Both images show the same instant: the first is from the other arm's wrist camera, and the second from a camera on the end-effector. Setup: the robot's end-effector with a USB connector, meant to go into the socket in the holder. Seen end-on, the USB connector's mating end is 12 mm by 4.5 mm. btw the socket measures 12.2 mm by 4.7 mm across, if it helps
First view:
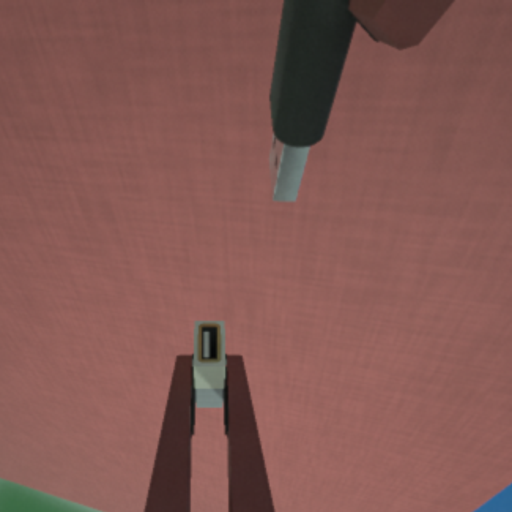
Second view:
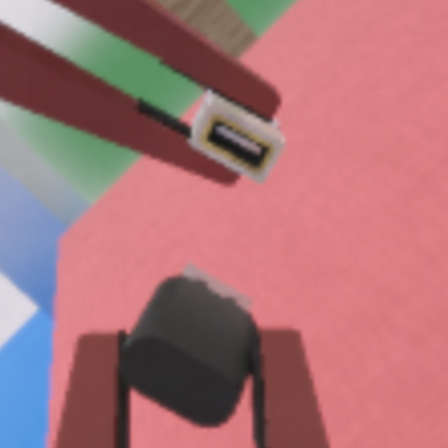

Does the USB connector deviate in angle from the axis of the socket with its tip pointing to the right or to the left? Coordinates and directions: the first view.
left

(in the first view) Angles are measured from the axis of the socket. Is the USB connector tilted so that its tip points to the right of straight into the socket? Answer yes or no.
no

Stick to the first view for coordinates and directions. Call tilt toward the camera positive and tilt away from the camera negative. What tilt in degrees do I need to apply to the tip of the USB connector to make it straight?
+6°

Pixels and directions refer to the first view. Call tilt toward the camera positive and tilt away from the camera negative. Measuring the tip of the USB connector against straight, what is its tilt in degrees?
-6°

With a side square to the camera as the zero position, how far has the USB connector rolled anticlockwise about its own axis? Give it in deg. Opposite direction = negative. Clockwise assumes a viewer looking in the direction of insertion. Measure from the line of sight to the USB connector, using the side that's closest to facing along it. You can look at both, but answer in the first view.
+12

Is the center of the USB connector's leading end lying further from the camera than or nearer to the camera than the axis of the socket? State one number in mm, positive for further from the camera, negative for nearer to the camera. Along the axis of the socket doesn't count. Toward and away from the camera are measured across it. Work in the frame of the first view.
+4.3

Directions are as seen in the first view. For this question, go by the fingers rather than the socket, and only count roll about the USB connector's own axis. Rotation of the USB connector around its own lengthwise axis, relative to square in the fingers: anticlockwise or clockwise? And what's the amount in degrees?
clockwise, 30°
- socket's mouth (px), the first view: (209, 342)
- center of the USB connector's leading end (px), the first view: (281, 180)
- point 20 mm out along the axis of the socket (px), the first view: (209, 295)
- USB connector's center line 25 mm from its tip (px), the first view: (315, 19)
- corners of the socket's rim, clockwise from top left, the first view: (201, 326), (217, 326), (217, 359), (201, 359)
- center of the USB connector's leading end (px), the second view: (214, 292)
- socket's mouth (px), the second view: (237, 144)
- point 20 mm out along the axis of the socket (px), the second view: (238, 165)
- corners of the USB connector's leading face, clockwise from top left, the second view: (187, 261), (254, 299), (239, 322), (174, 285)
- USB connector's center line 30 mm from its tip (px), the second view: (188, 358)
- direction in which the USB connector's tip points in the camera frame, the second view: [0.12, -0.36, 0.93]
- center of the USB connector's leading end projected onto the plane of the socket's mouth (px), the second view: (215, 212)
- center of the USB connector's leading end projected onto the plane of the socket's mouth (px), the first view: (256, 334)
